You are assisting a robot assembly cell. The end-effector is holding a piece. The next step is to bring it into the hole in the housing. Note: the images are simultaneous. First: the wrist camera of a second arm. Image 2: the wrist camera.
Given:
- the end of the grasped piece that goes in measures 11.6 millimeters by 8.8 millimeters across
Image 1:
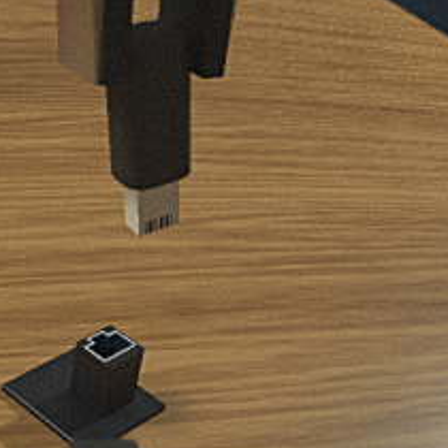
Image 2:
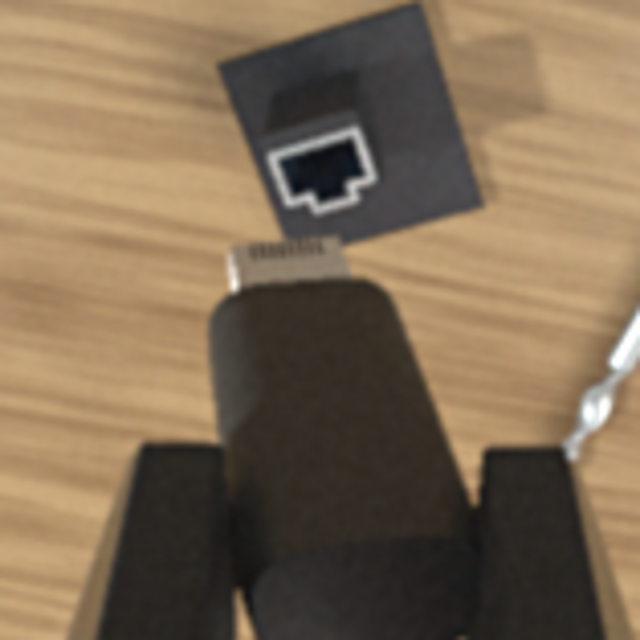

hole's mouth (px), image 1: (110, 346)
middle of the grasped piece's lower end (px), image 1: (152, 224)
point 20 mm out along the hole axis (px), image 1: (120, 286)
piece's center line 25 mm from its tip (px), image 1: (149, 136)
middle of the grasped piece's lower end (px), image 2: (284, 267)
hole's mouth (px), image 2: (322, 167)
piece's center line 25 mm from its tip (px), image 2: (317, 399)
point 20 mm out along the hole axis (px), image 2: (315, 228)
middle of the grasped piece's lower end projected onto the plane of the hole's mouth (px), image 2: (306, 127)
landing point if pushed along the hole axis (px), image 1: (127, 357)
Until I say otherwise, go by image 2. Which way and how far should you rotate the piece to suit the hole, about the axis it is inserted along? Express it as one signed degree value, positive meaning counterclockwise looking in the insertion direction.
+18°
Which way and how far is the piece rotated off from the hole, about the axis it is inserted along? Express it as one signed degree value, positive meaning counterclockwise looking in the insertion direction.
-18°
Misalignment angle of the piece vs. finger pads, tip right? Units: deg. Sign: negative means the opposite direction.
-10
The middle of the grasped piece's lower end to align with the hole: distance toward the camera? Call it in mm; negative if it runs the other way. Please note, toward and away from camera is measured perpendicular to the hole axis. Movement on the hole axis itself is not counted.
-5.8
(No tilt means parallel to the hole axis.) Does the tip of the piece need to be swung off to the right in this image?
Yes.
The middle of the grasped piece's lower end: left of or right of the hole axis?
left
